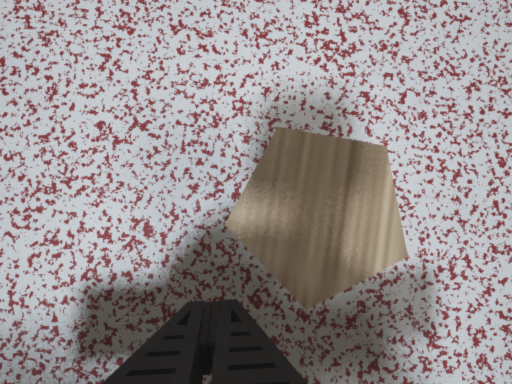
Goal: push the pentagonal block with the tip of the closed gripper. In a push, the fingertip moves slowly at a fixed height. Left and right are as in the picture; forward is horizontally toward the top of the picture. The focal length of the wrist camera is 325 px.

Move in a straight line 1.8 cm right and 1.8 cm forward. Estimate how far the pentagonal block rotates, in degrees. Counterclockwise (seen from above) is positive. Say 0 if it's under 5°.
0
